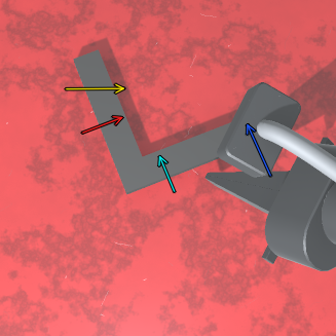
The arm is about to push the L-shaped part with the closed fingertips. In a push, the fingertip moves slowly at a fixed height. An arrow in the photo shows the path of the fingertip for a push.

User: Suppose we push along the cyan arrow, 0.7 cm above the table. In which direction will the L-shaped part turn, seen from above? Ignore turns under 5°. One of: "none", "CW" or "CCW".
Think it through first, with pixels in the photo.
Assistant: The push goes from (174, 191) to (159, 156).
In the photo, it goes mostly up.
The center of mass is at (149, 133).
The push's line passes through the center of mass.
Pushing up, through the center of mass, slides it with almost no turn.
Answer: none
